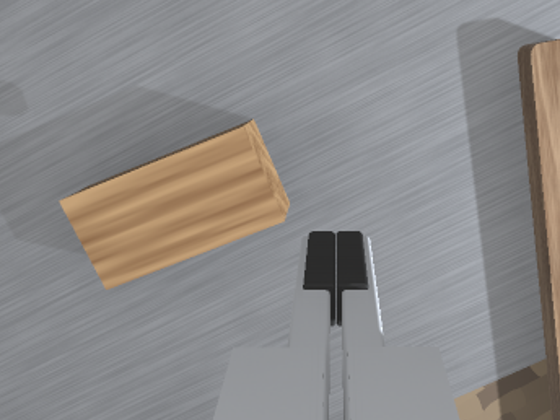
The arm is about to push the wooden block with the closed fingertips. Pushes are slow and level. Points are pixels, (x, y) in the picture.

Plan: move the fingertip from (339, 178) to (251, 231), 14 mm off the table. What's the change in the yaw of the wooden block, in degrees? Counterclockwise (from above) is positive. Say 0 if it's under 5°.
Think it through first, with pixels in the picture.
In the picture, it goes mostly left.
The center of mass is at (182, 202).
The push's line passes below the center of mass.
Pushing left, below the center of mass, turns it clockwise.
Answer: -22
